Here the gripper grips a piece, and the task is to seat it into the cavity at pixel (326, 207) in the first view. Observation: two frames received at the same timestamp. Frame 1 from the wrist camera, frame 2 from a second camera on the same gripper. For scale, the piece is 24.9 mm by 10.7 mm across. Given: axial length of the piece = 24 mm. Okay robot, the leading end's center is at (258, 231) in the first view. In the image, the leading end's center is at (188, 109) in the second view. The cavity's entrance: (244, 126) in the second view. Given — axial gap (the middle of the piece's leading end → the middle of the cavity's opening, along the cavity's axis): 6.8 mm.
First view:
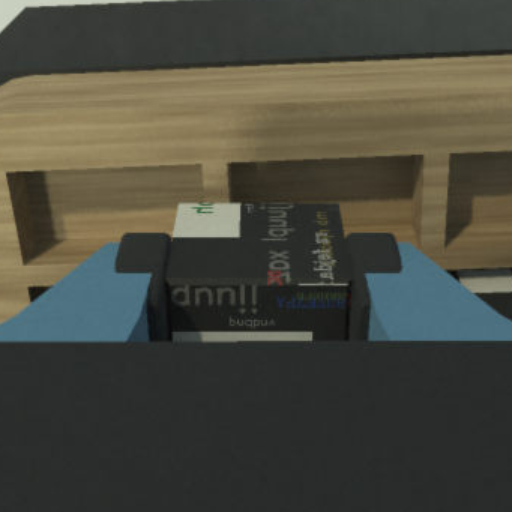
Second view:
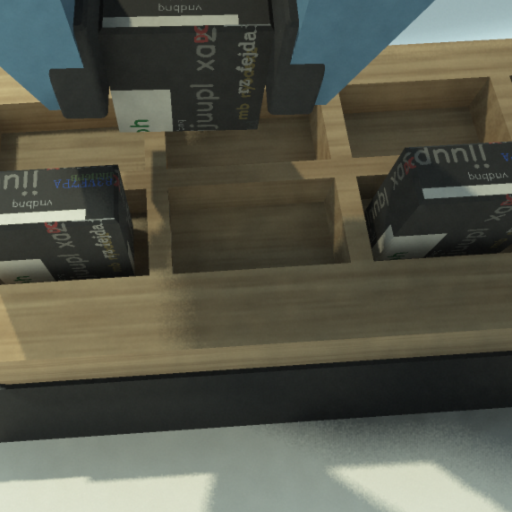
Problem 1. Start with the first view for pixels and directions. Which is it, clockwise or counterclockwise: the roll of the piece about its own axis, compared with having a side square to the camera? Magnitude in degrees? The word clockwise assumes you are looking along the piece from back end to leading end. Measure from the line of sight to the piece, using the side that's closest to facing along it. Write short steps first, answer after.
Across its leading end, its midline runs from (184, 231) to (332, 231)
Square to the camera, that would run from (184, 231) to (332, 232)
So it's rolled about 0°
So: 0°

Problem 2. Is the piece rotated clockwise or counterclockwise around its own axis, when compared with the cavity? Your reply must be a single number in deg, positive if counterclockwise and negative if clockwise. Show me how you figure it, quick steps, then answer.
Across its leading end, its midline runs from (184, 231) to (332, 231)
Matched to the cavity, that would run from (184, 234) to (332, 228)
So it's rolled about 3° clockwise
So: -3

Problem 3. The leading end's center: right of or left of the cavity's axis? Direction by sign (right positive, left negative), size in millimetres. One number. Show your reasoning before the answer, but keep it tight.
Leading end at (258, 231), cavity at (326, 207)
Gap along the axis ≈ 6.8 mm
Pushed straight in, it lands at (258, 212)
Its miss has a component of 67.5 px left
Scale that way ≈ 6.03 px/mm
Offset = 67.5 / 6.03 = 11.2 mm
So: -11.2

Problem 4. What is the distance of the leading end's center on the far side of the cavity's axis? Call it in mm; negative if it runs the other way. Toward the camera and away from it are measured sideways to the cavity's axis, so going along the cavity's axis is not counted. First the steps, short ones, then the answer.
The first view: leading end at (258, 231), cavity at (326, 207)
The second view: leading end at (188, 109), cavity at (244, 126)
Let g be the gap along the axis, d the offset away from the first view's camera, and s the offset to the right in the first view
s ≈ -11.2 mm
In the first view it looks 2.2 mm out along the axis: 0.44 g + 0.89 d + 0.08 s = 2.2
In the second view it looks 1.8 mm out along the axis: 0.6 g - 0.77 d + 0.2 s = 1.8
Solving: g = 6.9 mm, d = 0.1 mm
So: 0.1

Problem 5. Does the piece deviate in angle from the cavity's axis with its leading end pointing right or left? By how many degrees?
0°

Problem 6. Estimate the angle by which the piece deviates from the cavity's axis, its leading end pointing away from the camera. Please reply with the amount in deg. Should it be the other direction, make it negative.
0

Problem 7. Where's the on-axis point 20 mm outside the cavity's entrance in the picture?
(335, 267)

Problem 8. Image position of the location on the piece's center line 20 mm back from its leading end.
(258, 298)

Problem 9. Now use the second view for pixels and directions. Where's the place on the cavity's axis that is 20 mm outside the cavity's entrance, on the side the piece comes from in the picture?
(255, 50)

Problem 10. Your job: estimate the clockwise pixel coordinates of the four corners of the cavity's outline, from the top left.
(162, 95), (317, 86), (331, 159), (166, 169)

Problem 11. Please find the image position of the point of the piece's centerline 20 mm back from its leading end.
(186, 23)

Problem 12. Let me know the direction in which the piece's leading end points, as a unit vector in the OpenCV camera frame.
[0.01, 0.37, 0.93]

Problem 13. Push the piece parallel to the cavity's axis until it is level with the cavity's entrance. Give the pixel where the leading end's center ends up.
(188, 131)

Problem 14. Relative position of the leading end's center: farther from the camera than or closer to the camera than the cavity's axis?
Closer

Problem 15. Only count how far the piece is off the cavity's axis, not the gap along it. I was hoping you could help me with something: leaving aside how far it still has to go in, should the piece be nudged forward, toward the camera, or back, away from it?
back

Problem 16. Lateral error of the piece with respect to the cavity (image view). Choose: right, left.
Left
